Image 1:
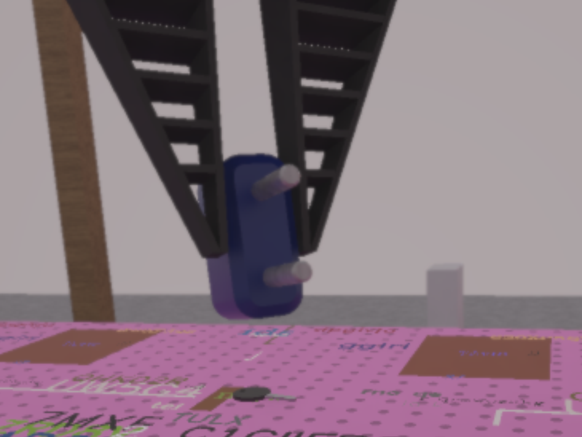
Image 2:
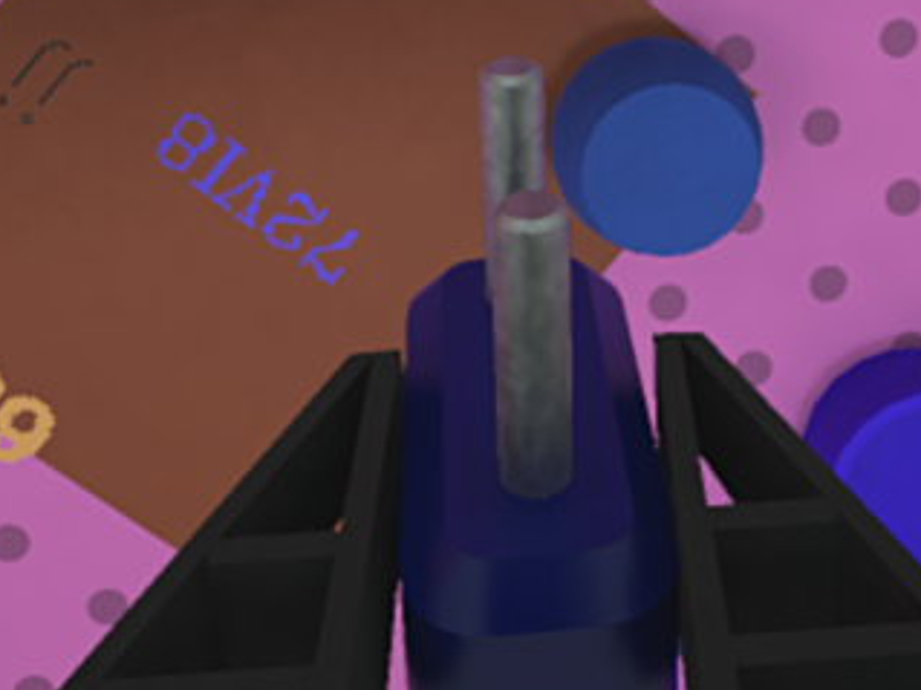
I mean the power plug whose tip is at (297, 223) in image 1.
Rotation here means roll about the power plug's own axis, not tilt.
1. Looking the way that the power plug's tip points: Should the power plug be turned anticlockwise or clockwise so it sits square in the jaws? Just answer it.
anticlockwise
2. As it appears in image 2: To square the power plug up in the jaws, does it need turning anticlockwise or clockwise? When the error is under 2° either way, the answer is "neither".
clockwise
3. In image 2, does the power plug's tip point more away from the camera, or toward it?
toward
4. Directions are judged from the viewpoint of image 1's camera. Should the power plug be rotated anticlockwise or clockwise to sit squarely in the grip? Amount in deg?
clockwise, 4°
